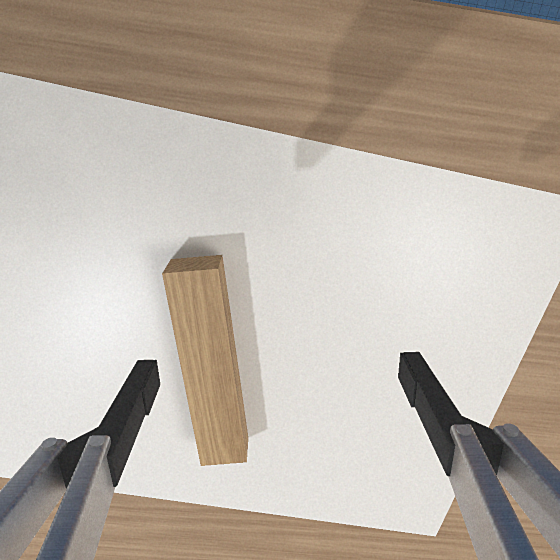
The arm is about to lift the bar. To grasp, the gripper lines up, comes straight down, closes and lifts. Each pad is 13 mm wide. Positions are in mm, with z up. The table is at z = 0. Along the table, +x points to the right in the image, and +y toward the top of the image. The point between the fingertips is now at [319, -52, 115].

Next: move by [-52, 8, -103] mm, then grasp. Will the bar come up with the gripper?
Yes.

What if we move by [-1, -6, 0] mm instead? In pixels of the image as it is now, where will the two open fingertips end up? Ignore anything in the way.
[159, 384] and [396, 377]

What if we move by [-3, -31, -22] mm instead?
[168, 399] and [374, 393]

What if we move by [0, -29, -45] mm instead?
[183, 369] and [371, 363]

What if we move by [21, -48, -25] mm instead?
[219, 421] and [416, 414]
